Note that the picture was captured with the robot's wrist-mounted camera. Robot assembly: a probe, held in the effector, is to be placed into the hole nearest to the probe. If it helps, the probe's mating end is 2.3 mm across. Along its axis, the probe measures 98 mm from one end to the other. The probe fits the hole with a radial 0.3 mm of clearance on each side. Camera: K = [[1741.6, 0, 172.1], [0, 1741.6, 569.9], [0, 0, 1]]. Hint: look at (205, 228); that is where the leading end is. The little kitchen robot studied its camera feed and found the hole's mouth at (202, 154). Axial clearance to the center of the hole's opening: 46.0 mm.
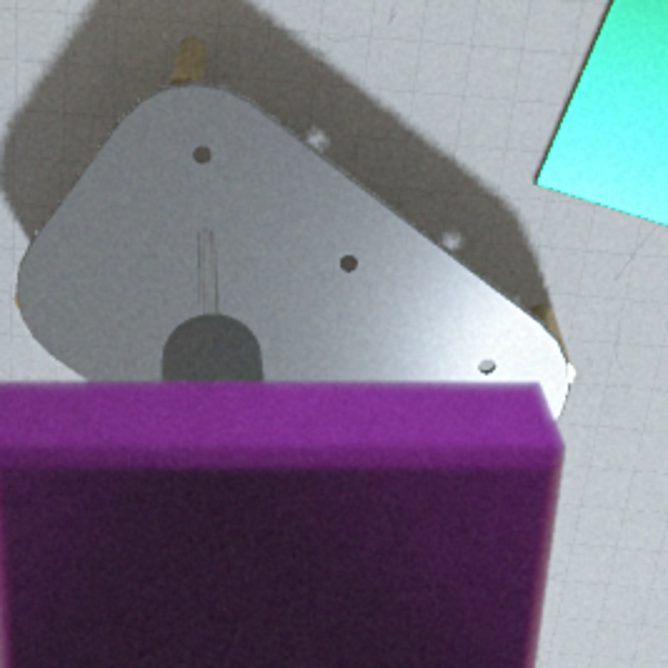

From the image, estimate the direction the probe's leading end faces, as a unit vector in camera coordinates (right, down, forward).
[0.00, -0.54, 0.84]
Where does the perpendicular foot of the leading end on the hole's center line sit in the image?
(185, 264)
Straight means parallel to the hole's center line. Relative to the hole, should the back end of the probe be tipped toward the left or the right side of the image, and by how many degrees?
Toward the left side, 4 degrees
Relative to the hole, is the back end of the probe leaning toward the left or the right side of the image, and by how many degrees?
Toward the right side, 4 degrees
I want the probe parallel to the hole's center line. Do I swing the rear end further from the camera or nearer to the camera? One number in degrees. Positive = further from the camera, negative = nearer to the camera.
-1
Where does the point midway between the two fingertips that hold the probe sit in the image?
(211, 575)
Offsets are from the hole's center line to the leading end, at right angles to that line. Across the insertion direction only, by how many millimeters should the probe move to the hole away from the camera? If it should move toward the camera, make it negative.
+5 mm
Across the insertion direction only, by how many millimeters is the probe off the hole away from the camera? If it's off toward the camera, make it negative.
-5 mm
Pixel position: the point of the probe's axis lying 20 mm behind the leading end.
(208, 291)
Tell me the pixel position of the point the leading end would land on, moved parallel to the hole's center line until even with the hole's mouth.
(219, 122)
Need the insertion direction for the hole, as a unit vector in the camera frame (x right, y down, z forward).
[0.06, -0.51, 0.86]
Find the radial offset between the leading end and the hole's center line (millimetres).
6 mm
